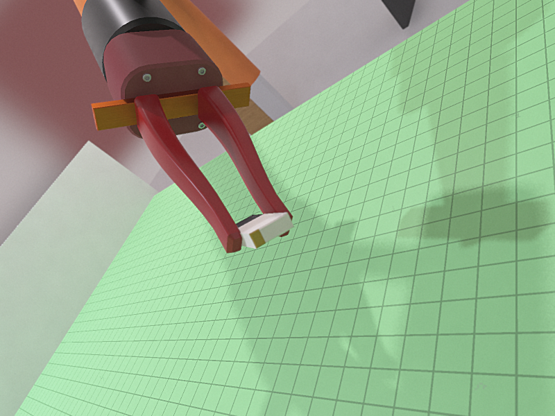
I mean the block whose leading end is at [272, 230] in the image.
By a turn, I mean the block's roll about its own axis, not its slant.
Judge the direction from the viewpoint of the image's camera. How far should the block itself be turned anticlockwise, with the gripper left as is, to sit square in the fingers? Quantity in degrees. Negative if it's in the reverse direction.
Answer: -12

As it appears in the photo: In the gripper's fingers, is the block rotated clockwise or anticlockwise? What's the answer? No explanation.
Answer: Anticlockwise

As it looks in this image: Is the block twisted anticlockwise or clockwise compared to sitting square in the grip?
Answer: Anticlockwise
